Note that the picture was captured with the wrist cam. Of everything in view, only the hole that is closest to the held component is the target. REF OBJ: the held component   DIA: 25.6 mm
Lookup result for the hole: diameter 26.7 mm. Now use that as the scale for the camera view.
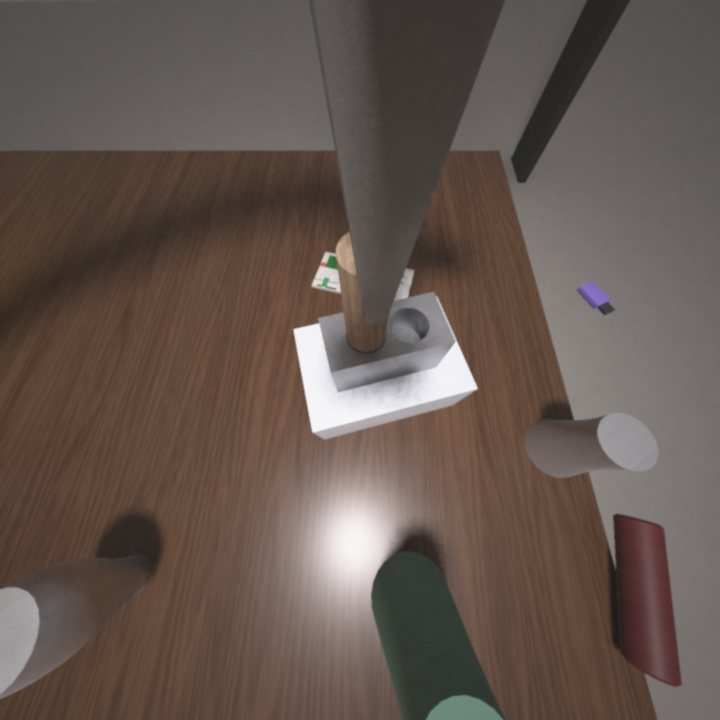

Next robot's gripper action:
It's lined up and straight, so guide it straight in.
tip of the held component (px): x=366, y=333
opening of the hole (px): x=366, y=335
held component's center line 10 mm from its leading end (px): x=366, y=326
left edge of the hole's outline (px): x=345, y=334
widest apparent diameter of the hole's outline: 40 px
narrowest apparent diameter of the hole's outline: 36 px
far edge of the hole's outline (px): x=366, y=317
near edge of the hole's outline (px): x=365, y=353
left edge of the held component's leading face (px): x=346, y=333
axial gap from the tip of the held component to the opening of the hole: 2.1 mm
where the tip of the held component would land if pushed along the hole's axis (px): x=366, y=335
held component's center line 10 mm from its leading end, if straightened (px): x=366, y=326
